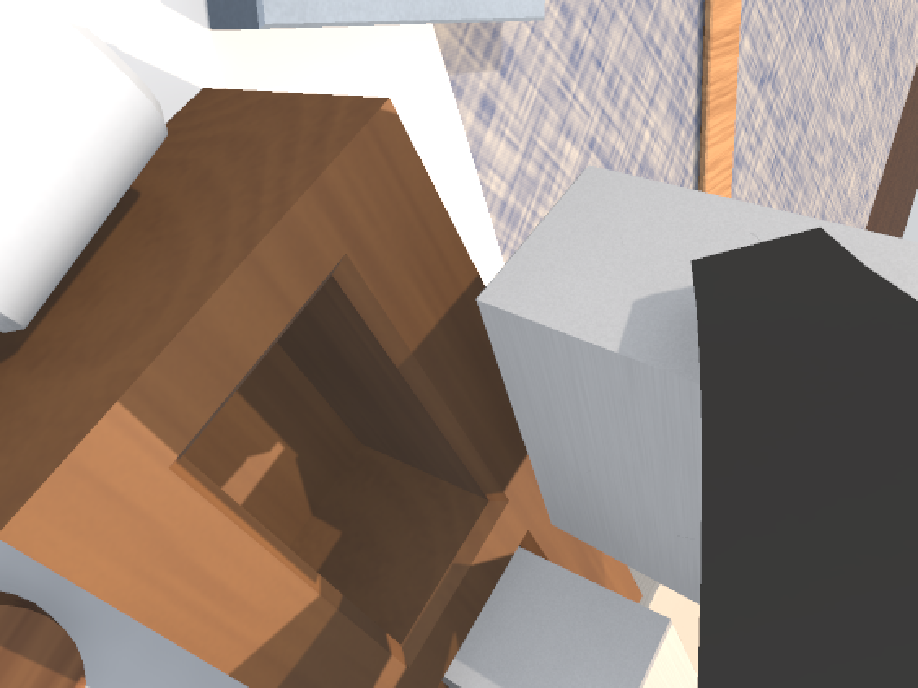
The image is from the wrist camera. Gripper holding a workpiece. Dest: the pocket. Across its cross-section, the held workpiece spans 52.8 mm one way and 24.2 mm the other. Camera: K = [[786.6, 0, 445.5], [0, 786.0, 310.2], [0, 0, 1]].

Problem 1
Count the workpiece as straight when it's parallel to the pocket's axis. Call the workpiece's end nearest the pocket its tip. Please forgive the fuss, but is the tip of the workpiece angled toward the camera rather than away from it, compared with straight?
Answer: Yes
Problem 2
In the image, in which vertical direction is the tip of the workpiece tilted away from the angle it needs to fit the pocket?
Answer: Up
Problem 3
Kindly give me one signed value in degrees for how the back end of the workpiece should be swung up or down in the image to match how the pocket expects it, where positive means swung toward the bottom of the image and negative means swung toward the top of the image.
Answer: -5°
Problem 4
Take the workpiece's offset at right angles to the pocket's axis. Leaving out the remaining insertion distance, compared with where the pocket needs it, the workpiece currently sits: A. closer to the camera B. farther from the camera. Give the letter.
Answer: B
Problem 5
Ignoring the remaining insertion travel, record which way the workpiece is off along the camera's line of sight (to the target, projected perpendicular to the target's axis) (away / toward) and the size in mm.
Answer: Away, 15 mm
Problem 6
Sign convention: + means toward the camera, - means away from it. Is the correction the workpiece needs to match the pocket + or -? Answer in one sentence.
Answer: The correction is +.
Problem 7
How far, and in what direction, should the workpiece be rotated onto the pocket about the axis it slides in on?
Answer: 4 degrees counterclockwise
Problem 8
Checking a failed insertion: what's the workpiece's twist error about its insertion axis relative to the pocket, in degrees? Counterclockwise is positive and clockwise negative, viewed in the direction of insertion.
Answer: -4°
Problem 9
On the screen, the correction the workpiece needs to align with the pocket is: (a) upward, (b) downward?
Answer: (b) downward
